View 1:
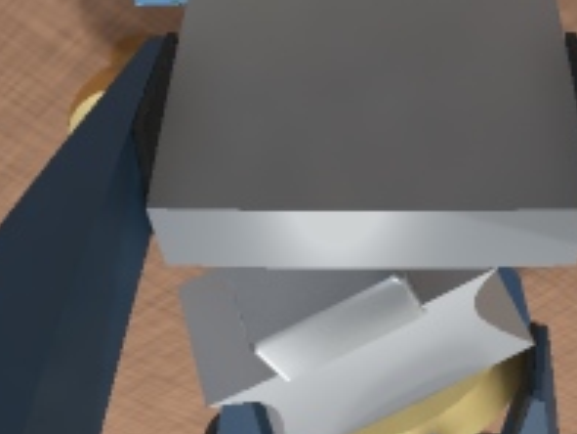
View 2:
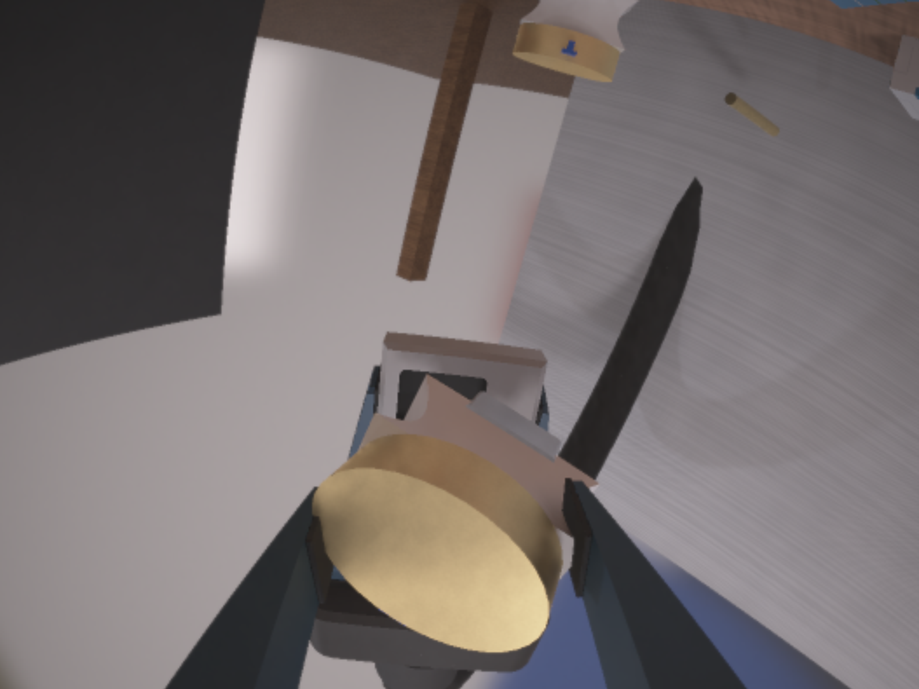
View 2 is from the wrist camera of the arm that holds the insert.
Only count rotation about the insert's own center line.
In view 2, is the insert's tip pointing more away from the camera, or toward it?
away

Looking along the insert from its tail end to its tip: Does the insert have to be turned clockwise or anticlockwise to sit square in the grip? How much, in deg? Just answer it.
anticlockwise, 28°
